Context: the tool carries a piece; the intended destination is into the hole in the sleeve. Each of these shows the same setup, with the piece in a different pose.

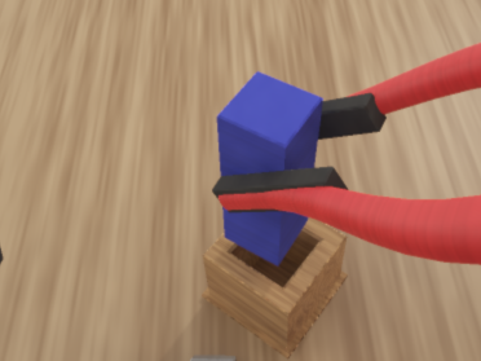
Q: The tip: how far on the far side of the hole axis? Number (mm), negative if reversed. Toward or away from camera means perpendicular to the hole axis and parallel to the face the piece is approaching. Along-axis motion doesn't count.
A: 2.5
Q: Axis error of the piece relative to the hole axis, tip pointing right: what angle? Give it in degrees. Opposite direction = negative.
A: -2
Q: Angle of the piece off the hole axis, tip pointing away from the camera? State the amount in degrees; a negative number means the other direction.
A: 0

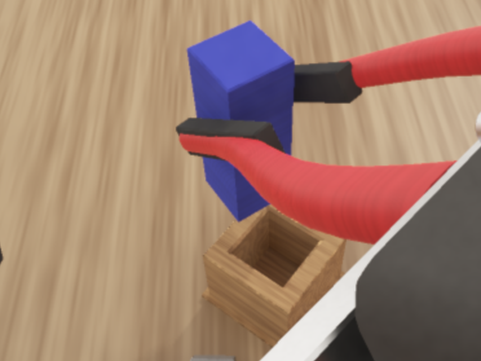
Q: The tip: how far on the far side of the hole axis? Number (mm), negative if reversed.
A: 13.0
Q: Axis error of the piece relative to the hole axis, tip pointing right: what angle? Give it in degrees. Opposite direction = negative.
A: 0
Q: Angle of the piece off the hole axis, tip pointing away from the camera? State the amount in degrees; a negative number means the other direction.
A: 0
